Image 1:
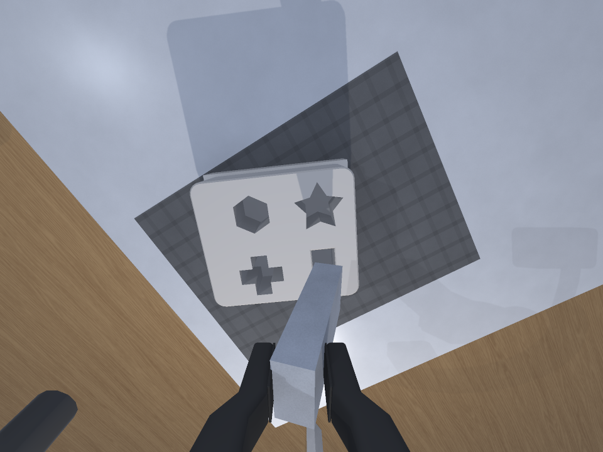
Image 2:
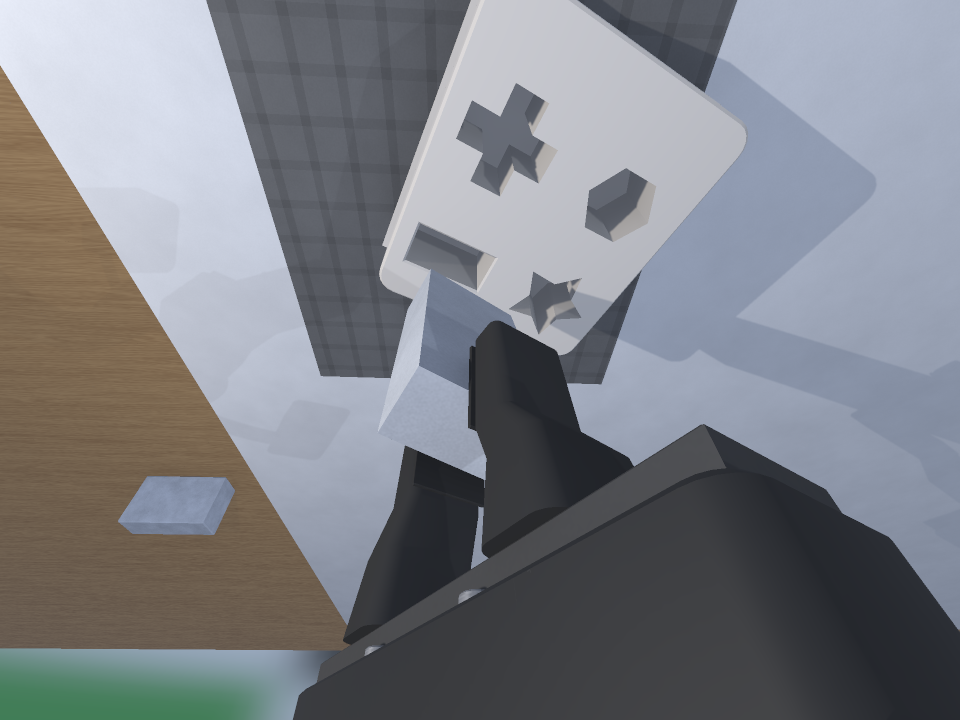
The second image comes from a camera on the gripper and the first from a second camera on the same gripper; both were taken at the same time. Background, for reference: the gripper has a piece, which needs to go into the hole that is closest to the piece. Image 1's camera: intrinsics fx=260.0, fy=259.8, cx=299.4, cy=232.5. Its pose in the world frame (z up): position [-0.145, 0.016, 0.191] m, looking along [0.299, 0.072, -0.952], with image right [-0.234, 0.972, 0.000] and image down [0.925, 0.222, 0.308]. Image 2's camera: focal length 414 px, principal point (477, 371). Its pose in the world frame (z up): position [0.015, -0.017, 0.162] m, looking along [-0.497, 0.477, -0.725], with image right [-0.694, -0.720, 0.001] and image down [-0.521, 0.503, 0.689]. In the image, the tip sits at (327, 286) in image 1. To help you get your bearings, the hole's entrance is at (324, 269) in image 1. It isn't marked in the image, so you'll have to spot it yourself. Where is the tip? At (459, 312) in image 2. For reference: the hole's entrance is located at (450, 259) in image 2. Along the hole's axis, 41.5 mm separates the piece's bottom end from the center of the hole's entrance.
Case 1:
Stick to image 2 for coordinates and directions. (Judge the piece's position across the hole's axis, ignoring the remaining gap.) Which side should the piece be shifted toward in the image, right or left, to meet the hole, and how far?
Left, 6.1 mm

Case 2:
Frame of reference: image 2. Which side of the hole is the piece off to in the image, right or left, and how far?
Right, 6.1 mm

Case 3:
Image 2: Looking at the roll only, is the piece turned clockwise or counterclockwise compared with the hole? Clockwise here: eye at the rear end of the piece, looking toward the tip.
clockwise

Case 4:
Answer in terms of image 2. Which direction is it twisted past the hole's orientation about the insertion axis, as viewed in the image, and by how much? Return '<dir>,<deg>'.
clockwise,6

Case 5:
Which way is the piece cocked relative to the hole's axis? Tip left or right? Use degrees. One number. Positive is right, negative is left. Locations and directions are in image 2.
-2

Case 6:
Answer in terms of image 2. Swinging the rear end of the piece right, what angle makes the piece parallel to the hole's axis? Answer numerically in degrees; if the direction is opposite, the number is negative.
-2

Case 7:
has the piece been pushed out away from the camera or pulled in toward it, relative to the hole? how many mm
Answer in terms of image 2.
pushed out away from the camera, 1.5 mm

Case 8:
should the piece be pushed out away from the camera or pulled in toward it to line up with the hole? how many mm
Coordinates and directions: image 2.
pulled in toward the camera, 1.5 mm

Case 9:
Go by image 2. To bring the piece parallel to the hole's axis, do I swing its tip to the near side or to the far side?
near side
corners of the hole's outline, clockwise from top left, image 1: (311, 250), (334, 248), (337, 287), (315, 289)
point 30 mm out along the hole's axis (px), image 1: (327, 286)
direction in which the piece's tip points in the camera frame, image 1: [0.27, -0.38, 0.88]
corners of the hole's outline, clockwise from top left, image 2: (420, 224), (495, 259), (476, 291), (404, 260)
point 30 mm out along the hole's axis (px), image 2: (446, 293)
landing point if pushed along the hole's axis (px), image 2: (462, 263)
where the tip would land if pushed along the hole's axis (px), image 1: (323, 263)
